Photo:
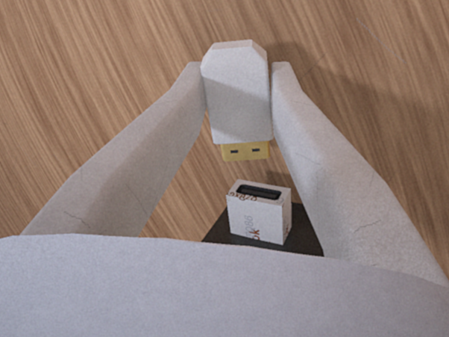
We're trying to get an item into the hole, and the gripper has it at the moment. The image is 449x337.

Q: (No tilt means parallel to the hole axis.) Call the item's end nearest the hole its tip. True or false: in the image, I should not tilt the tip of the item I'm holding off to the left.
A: False
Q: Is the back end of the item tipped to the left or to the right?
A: left
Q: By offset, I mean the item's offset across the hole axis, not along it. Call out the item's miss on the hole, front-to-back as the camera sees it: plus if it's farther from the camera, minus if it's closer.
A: +2.3 mm
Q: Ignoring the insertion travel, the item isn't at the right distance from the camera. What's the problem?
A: It's too far from the camera.
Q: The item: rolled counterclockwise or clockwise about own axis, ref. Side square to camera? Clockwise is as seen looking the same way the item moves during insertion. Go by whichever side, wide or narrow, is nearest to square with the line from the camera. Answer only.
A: clockwise
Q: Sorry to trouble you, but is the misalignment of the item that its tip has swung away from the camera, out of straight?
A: Yes
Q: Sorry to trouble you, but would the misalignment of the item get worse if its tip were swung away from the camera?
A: Yes
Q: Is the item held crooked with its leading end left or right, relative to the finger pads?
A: right
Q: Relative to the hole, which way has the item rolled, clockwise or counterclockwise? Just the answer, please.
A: counterclockwise
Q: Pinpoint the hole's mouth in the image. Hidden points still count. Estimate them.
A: [258, 192]
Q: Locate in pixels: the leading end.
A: [246, 155]
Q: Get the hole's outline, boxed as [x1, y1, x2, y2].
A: [234, 183, 283, 201]
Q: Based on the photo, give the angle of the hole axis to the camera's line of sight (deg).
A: 52.1
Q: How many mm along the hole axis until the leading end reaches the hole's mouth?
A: 19.5 mm
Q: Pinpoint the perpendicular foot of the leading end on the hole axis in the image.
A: [256, 157]
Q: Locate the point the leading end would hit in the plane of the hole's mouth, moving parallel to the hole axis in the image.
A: [249, 189]
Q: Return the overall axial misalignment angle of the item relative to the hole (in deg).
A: 5.5
